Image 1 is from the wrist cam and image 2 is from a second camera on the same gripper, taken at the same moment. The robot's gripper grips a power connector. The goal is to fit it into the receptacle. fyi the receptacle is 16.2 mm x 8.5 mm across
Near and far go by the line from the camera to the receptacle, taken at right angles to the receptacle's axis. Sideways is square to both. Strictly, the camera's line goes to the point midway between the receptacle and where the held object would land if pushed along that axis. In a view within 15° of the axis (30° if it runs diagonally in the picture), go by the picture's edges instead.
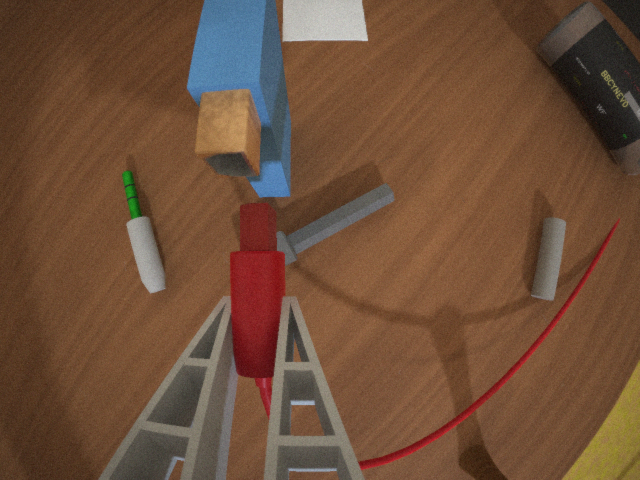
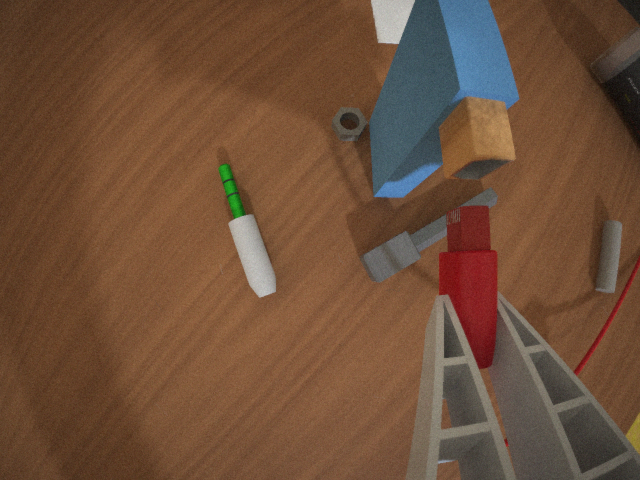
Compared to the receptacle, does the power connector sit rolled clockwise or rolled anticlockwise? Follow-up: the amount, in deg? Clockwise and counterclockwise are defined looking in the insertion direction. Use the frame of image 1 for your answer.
anticlockwise, 2 deg
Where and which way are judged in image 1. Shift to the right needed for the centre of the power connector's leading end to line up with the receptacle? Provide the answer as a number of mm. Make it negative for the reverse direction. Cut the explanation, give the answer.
-7.5
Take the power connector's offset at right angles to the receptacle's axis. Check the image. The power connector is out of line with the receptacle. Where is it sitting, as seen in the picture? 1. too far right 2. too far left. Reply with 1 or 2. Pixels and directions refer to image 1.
1
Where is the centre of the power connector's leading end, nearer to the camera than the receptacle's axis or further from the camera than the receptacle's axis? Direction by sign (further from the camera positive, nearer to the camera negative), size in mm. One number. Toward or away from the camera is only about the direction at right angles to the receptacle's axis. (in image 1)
+16.5
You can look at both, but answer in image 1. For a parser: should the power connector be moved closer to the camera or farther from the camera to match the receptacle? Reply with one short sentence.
It should be moved closer to the camera.
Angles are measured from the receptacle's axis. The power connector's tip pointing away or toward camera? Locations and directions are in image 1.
toward
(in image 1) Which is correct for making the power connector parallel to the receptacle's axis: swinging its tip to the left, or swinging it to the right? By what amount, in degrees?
right, 1 deg
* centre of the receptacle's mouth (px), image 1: x=229, y=165
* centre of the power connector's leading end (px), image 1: x=258, y=207
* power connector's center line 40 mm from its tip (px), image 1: x=261, y=352
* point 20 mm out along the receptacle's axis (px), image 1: x=227, y=253
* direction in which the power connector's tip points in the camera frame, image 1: [-0.02, -1.00, 0.06]
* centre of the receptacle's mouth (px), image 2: x=478, y=169
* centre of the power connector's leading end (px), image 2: x=464, y=209
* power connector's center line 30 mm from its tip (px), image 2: x=466, y=313
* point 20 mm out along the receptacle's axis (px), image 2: x=485, y=253
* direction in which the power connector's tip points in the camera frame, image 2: [-0.02, -1.00, 0.06]
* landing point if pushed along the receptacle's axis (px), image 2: x=462, y=187
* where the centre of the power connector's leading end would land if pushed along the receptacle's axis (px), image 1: x=259, y=185
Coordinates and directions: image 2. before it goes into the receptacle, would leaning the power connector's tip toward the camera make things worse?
yes
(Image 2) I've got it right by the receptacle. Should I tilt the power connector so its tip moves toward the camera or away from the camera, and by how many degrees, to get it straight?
Tip away from the camera, 2°
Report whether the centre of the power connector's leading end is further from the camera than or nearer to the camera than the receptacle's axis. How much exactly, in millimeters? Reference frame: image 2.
further, 17.5 mm
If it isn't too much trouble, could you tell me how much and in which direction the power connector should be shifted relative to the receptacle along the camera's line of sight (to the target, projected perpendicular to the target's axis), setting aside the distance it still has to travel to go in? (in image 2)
17.5 mm toward the camera
